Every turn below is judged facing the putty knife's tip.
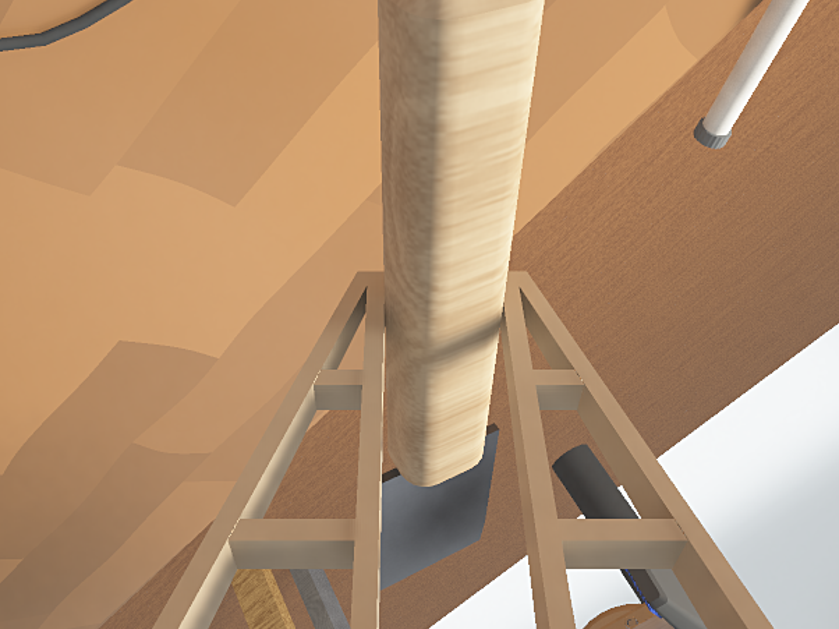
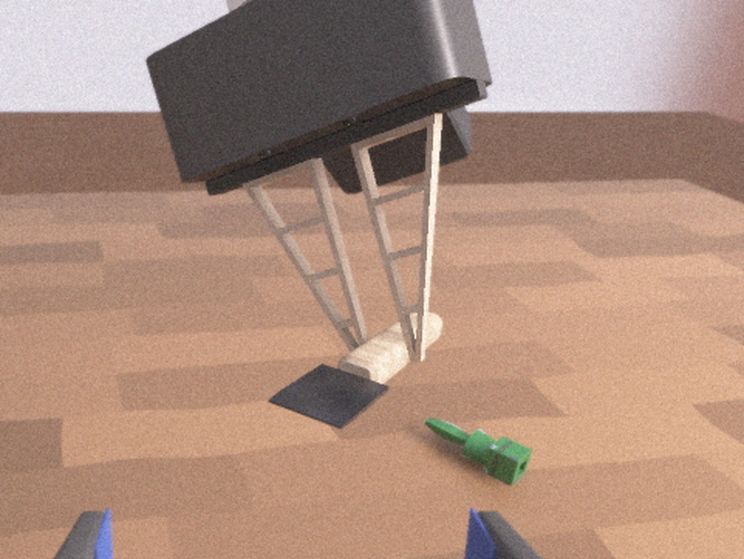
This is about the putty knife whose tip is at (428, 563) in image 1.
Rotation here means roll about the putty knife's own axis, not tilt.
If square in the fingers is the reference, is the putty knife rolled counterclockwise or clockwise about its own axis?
clockwise

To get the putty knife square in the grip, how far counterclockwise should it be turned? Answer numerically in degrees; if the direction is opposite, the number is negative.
28.1
